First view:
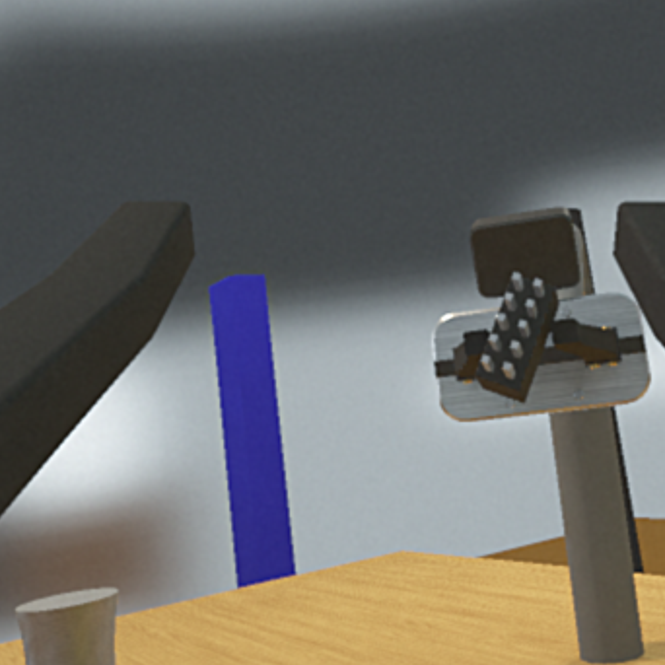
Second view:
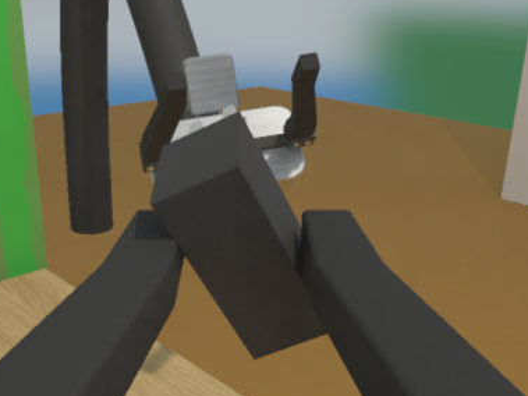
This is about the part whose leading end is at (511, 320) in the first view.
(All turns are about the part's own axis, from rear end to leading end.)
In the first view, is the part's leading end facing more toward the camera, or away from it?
toward

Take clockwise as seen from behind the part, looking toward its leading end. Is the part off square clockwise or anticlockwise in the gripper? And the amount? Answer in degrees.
anticlockwise, 26.2°

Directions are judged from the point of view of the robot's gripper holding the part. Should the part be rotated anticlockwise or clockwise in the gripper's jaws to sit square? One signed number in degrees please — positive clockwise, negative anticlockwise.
26.2
